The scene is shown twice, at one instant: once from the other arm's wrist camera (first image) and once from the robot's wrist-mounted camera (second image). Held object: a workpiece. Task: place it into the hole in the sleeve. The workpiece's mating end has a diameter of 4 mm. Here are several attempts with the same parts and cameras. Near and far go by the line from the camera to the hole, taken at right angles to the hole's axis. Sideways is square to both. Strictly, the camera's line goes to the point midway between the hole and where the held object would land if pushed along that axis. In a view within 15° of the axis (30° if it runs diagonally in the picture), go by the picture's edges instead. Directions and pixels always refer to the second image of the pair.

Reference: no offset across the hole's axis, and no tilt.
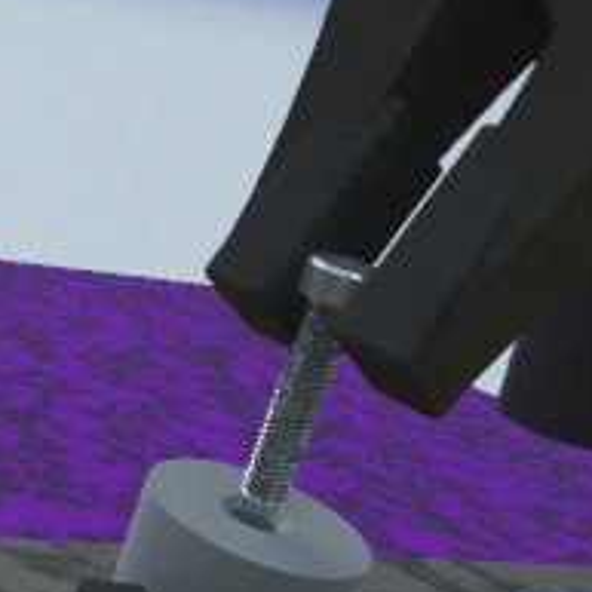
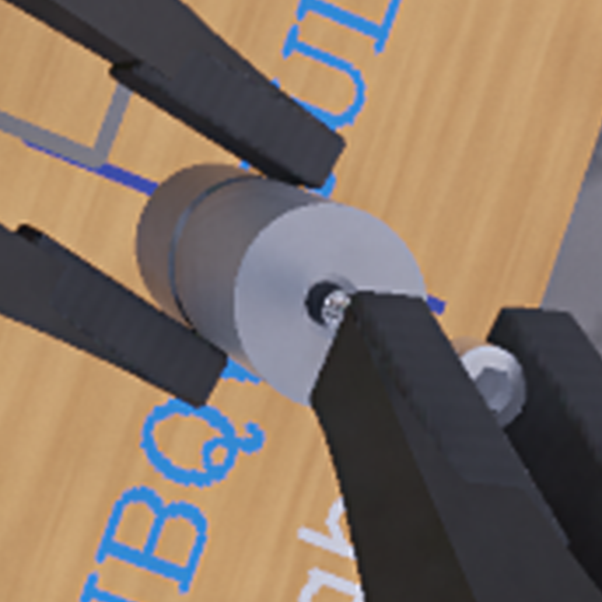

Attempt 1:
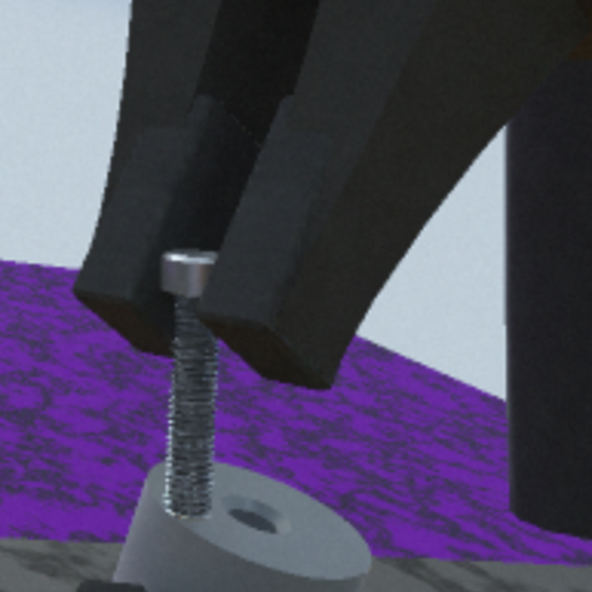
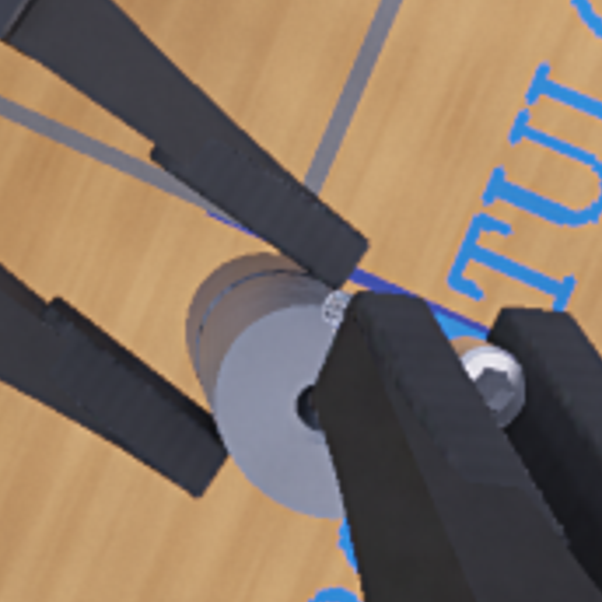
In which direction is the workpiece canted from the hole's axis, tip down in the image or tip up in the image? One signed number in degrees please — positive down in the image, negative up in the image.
-1

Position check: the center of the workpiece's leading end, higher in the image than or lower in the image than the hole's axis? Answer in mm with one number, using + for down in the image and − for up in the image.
-9.6

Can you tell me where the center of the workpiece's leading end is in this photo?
(341, 311)

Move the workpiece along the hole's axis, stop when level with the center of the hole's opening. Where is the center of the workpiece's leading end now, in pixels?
(338, 308)

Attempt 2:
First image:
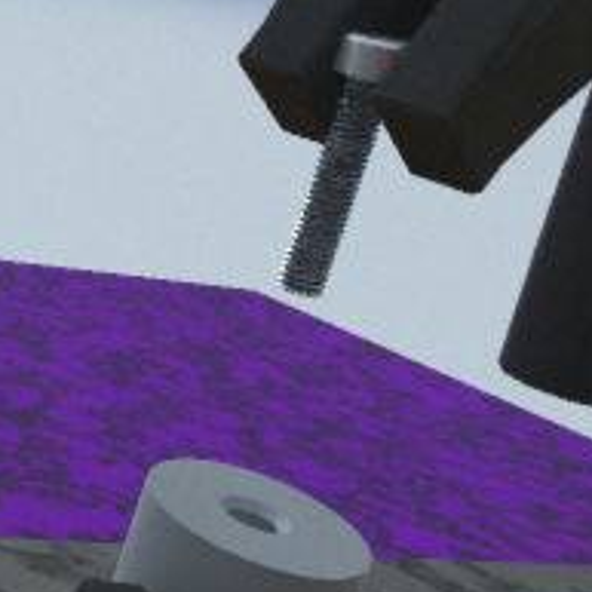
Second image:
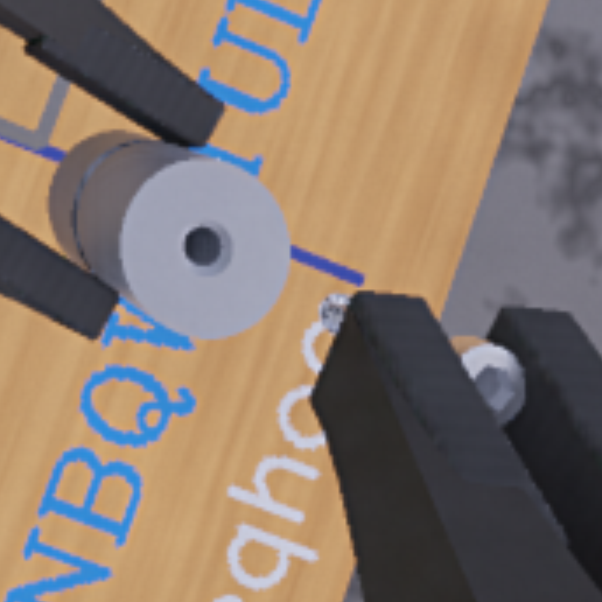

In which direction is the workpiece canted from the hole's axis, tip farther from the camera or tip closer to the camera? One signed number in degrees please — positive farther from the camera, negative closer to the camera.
0

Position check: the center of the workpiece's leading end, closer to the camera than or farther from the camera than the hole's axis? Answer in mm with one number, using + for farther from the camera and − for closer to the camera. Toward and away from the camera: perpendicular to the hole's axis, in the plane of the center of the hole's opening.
4.4

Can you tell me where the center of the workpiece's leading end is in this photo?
(337, 313)

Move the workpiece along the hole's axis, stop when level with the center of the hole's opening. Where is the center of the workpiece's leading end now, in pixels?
(241, 265)

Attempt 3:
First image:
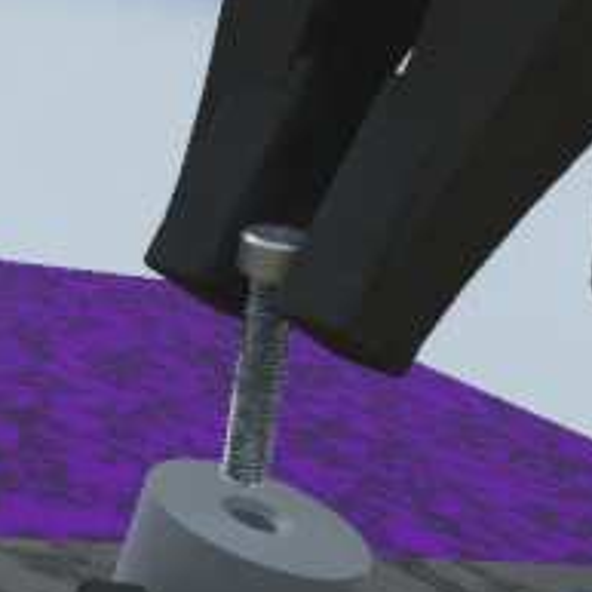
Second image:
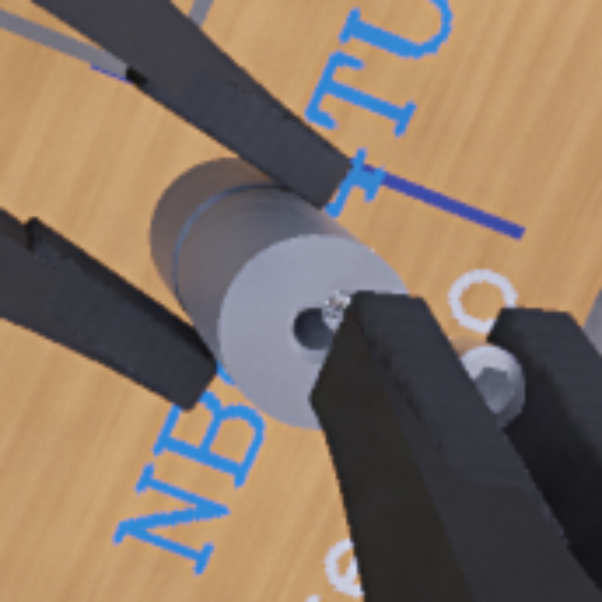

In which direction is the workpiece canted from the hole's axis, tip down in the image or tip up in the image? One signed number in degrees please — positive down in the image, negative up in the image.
8

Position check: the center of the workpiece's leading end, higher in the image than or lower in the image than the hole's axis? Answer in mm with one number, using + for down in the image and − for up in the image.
-3.9

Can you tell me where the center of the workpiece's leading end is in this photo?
(341, 311)

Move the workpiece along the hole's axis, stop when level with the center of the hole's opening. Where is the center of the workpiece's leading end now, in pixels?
(323, 293)

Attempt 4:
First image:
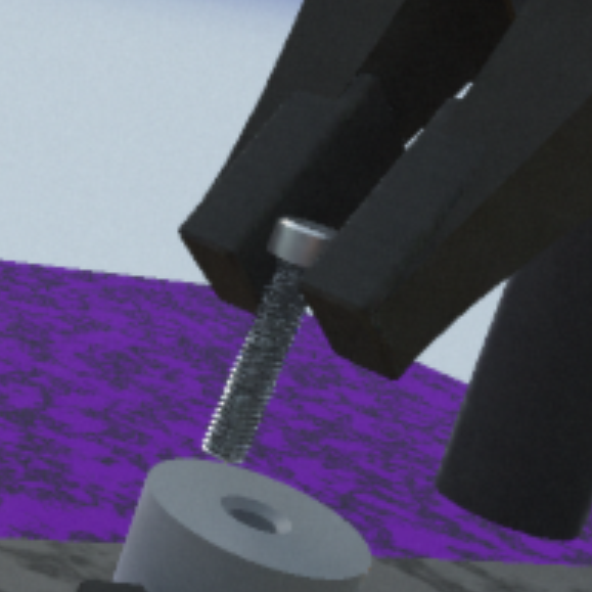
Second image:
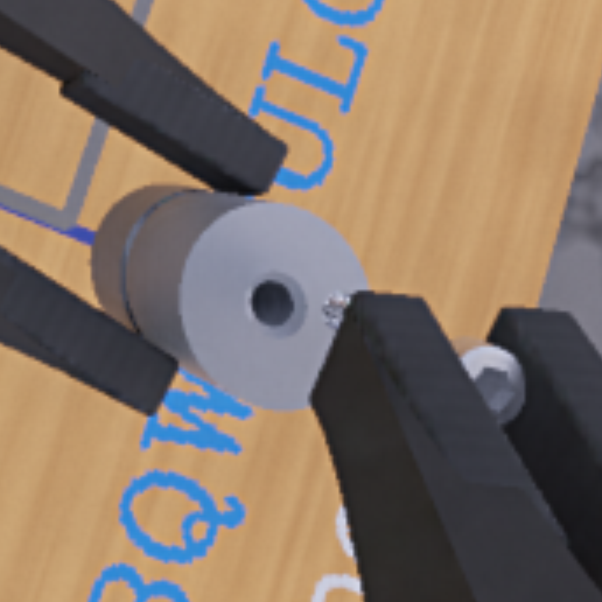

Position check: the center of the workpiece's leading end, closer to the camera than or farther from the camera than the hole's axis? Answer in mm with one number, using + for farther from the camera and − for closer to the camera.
4.5

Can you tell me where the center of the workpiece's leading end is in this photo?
(341, 311)

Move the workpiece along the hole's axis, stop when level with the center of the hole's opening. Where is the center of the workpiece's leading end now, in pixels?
(322, 305)

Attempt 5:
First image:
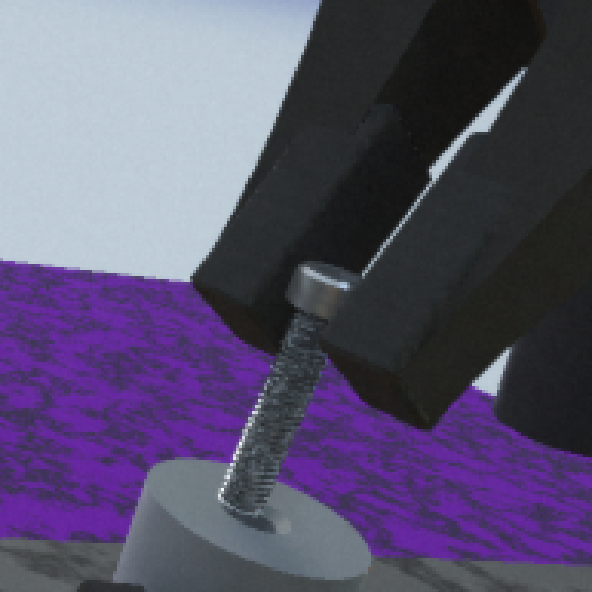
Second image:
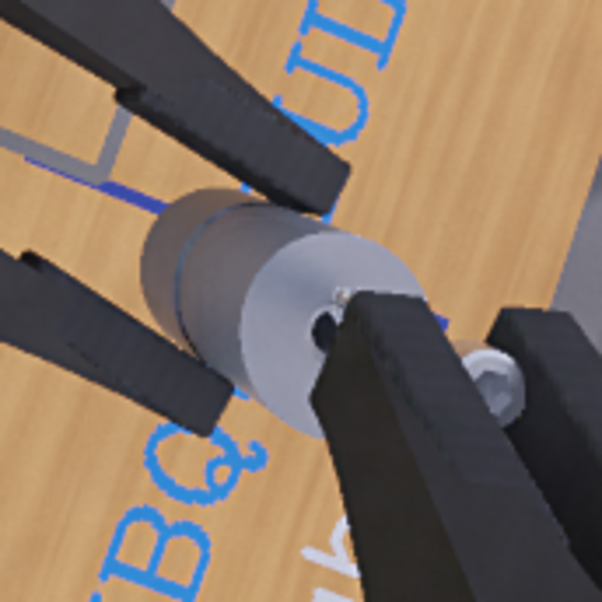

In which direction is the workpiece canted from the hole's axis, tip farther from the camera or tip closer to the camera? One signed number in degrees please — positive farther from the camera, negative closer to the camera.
1

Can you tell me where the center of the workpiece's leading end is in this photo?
(348, 306)

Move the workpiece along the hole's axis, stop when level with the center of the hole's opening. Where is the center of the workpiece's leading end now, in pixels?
(340, 302)
